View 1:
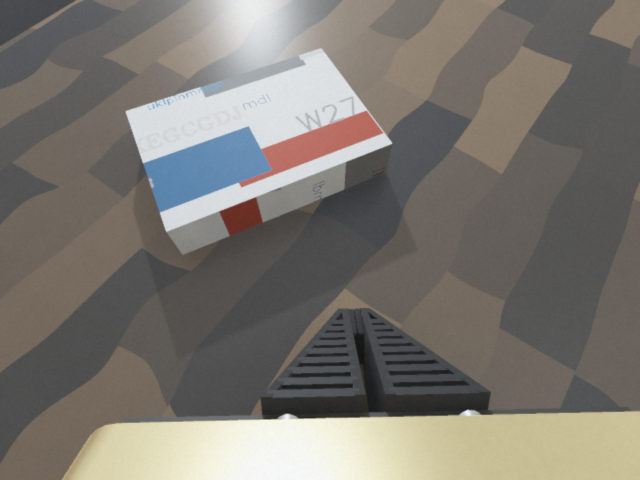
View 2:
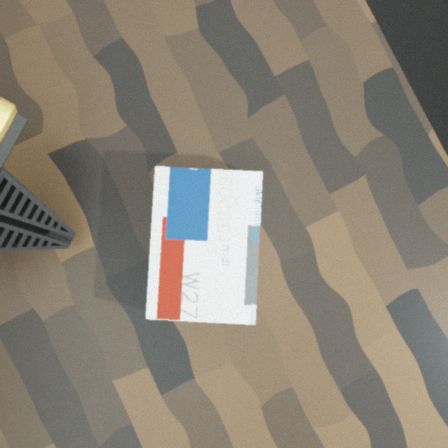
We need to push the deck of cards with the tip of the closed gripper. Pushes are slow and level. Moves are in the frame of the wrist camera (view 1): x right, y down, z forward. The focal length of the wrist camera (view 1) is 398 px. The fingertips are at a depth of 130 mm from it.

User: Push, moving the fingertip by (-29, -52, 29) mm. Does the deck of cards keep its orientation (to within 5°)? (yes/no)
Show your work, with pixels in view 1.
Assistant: The push goes from (353, 322) to (274, 177).
In view 1, it goes mostly up.
The center of mass is at (258, 142). Projected to the push's height, it's at (259, 149).
The push's line passes through the center of mass.
Pushing up, through the center of mass, slides it with almost no turn.
Answer: yes

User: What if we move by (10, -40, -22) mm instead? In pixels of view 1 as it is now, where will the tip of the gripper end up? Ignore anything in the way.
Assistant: (397, 191)

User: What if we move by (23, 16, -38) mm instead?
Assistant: (465, 427)
